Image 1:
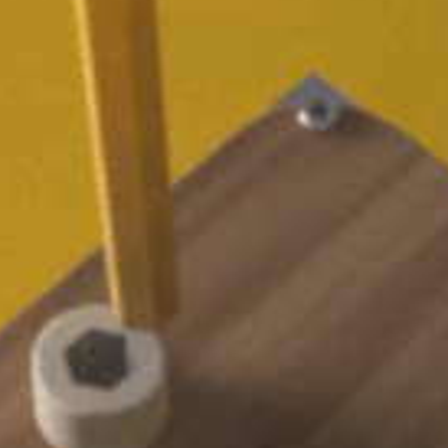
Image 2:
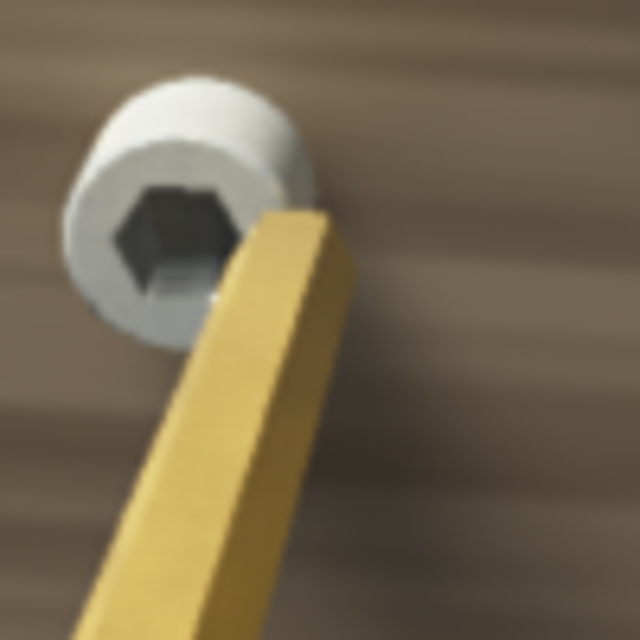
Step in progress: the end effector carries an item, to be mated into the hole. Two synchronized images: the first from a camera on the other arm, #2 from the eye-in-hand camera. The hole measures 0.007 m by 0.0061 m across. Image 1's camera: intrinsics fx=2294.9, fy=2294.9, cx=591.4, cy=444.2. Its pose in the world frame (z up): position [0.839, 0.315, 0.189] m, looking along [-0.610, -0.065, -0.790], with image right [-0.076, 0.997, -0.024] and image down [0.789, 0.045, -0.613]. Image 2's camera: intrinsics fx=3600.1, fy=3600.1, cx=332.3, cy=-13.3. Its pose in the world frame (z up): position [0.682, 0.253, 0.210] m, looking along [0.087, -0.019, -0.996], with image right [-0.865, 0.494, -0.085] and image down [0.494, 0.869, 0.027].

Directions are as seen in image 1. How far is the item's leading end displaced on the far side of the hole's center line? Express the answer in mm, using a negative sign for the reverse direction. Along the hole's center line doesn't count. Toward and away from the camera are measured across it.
+4.3
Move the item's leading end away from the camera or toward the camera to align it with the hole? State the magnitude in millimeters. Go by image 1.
4.3 mm toward
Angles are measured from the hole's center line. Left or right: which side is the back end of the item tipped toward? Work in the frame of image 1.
Left
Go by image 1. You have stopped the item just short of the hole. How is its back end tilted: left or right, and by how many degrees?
Left, 3°
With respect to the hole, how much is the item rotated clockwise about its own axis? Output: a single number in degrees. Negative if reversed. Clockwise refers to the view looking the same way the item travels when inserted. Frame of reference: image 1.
0
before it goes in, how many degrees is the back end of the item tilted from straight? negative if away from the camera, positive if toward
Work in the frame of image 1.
-5°
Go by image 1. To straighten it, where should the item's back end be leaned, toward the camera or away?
It should be leaned toward the camera.
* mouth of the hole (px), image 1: (100, 359)
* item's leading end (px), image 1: (146, 309)
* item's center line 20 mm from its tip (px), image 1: (132, 165)
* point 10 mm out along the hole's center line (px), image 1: (98, 299)
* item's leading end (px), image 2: (295, 264)
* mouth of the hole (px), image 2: (179, 244)
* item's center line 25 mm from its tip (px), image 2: (246, 407)
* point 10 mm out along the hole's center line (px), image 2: (150, 315)
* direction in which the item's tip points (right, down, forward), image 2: [0.07, -0.17, 0.98]
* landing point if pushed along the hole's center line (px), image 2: (298, 252)
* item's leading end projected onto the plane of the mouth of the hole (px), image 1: (146, 318)
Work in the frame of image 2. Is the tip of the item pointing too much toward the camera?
No
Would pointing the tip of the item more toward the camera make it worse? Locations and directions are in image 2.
No
